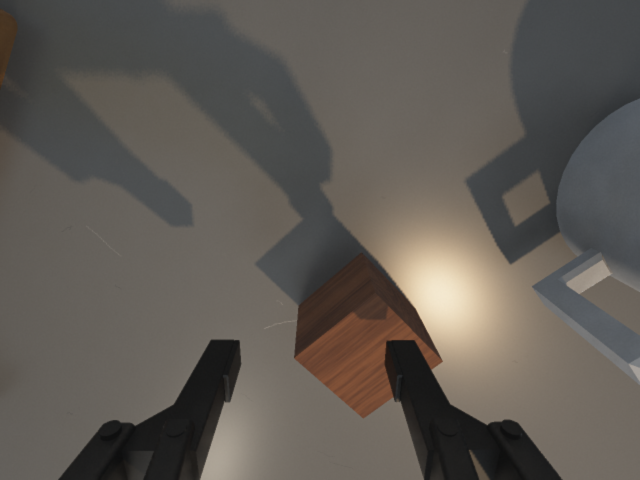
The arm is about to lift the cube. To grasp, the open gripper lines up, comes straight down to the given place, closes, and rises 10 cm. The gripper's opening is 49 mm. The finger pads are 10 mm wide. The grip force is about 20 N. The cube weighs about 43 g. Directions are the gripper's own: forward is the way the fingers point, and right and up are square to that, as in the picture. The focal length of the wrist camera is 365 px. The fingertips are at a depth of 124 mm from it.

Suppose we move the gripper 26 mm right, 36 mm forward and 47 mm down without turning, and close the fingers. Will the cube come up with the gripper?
No

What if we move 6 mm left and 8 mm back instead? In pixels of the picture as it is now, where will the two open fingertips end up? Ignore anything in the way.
(216, 366) and (369, 367)
